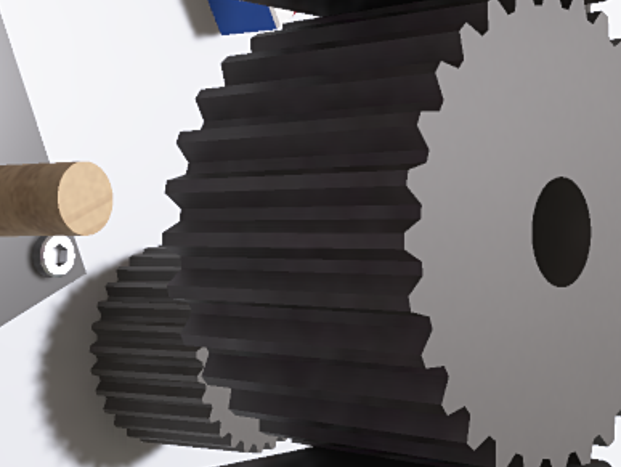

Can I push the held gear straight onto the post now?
Not yet. Swing the held gear's back end 10° away from the viewer, pivoting on its leading end. Shift the held gear 3 mm toward the top of the picture and 2 mm away from the viewer. Then push it straight on.
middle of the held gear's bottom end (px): (331,232)
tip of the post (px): (86,198)
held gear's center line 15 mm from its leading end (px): (479,232)
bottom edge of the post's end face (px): (87,235)
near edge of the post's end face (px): (57,198)
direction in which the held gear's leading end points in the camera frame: [-0.78, 0.00, 0.62]
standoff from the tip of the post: 29 mm
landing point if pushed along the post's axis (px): (72,234)
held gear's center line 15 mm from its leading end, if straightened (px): (497,230)
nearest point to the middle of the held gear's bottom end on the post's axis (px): (343,191)
